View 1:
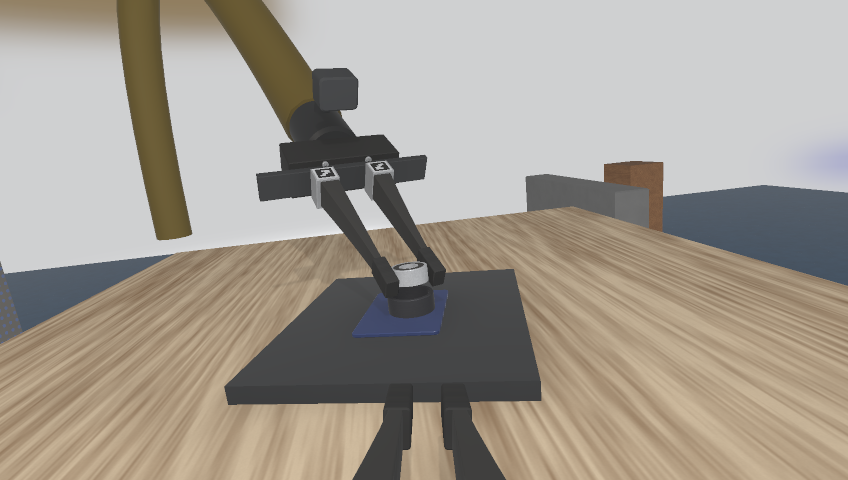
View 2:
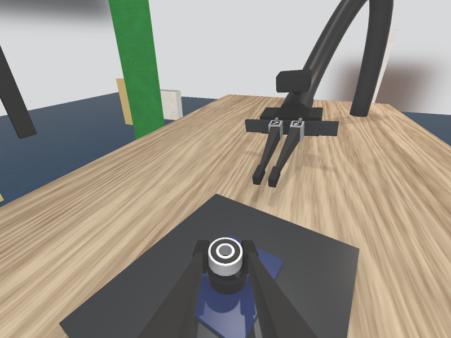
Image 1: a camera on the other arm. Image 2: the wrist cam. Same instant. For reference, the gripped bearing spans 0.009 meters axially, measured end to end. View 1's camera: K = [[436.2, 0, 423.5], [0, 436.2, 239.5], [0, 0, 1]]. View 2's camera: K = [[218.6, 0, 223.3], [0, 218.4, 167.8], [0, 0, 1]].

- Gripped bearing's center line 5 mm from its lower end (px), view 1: (409, 273)
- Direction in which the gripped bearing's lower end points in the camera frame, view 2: [0.00, 0.86, 0.50]
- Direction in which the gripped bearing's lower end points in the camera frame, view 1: [0.11, 0.98, 0.18]
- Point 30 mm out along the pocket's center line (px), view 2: (228, 231)
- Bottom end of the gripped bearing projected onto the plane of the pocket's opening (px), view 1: (411, 291)
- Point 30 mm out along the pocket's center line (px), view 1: (404, 243)
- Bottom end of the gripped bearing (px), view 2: (225, 260)
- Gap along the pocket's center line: 6.1 mm
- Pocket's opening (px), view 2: (227, 264)
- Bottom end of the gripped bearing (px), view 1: (410, 281)
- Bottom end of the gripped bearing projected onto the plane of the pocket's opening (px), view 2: (225, 266)
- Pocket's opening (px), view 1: (410, 292)
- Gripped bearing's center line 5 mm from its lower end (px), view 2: (225, 255)
